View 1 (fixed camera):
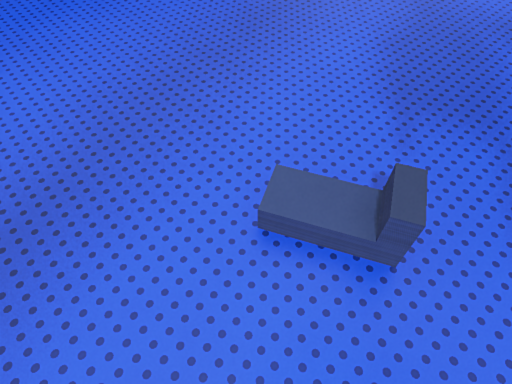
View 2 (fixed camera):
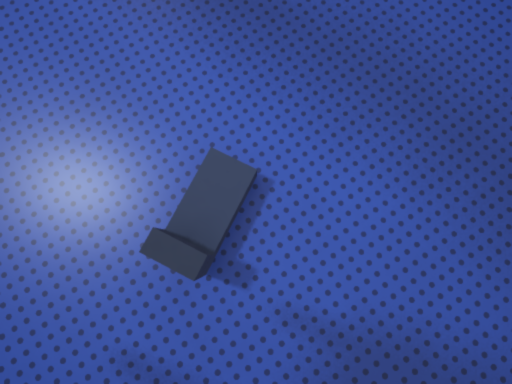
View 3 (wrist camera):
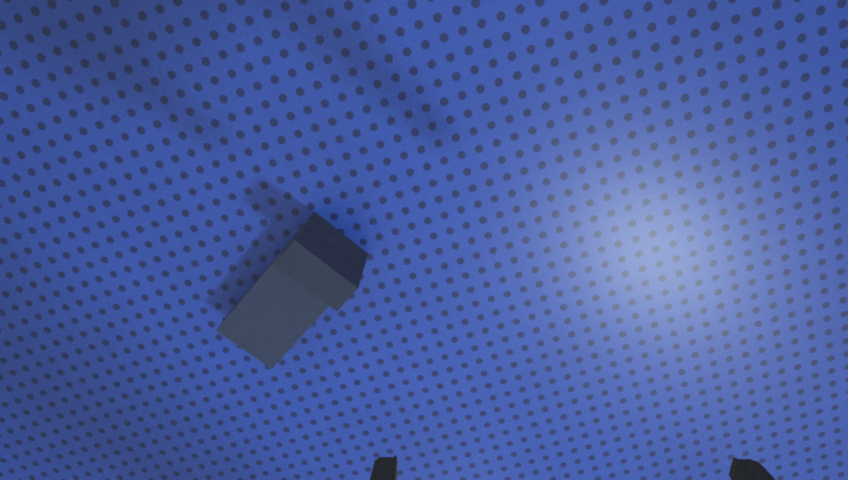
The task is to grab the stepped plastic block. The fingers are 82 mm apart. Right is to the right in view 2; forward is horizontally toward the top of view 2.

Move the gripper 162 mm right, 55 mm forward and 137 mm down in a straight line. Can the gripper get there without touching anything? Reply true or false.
false
